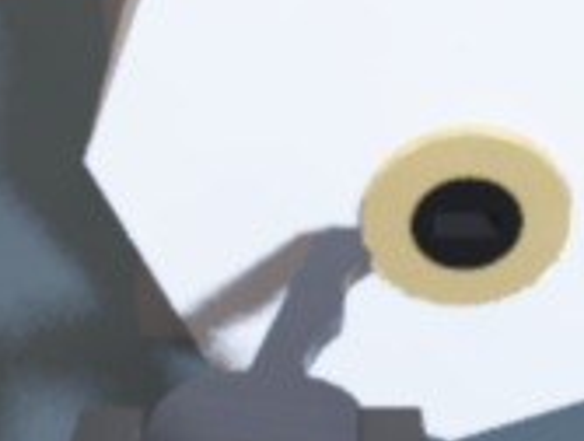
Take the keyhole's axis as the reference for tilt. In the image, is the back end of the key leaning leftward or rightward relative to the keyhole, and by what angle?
Leftward, 10.7°
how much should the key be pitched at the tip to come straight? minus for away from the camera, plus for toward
+10.2°
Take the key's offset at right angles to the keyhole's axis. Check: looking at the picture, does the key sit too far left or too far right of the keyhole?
Too far left
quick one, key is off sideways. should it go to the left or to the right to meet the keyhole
to the right
